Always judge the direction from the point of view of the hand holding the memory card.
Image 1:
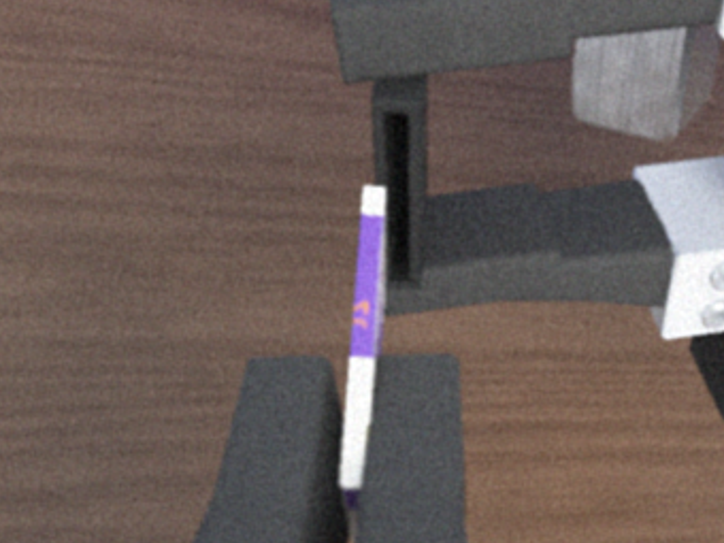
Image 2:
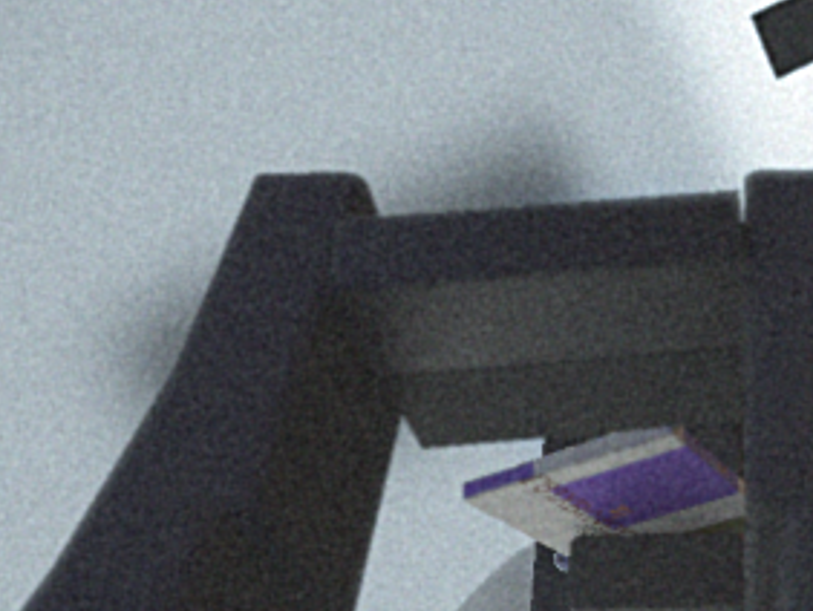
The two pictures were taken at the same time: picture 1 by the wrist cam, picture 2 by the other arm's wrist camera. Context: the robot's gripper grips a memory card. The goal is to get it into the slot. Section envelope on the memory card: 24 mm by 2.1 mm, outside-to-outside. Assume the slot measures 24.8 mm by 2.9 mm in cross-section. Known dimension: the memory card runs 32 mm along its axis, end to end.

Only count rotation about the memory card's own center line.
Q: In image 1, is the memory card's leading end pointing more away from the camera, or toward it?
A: away

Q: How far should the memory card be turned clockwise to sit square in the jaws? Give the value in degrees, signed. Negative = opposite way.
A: -7.6

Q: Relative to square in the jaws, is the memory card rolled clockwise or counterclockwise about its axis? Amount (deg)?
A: 7.6° clockwise
